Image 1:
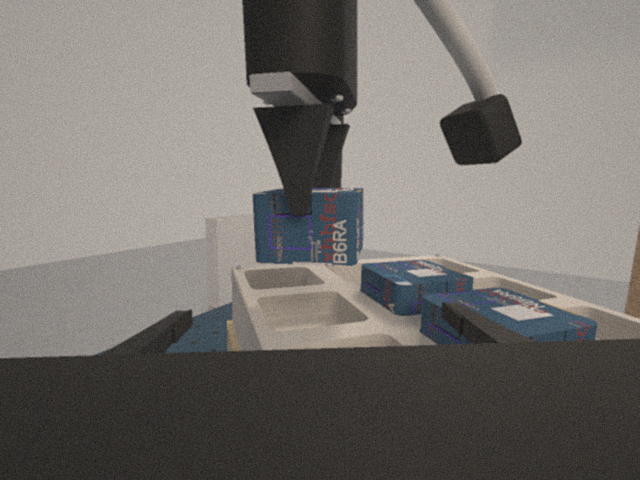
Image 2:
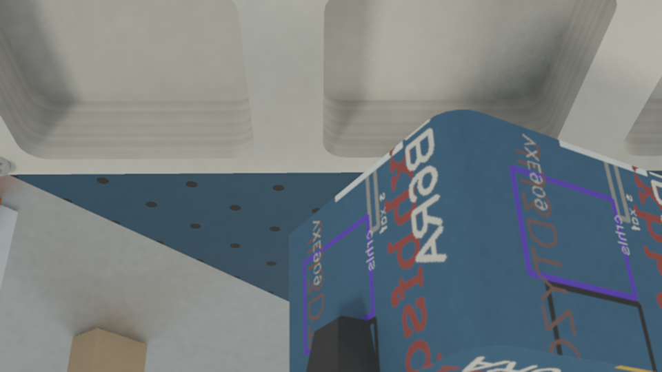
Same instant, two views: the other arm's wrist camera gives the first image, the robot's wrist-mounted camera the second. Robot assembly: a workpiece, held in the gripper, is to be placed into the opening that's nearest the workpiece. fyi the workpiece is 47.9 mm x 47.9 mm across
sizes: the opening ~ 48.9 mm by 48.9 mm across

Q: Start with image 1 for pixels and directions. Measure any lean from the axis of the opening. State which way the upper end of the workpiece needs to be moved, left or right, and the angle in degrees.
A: Right, 2.1 degrees

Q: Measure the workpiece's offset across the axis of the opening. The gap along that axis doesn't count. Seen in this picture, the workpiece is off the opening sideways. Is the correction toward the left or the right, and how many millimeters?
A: Toward the left, 2.0 mm

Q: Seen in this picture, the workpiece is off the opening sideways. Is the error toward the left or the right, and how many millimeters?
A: Toward the right, 2.0 mm
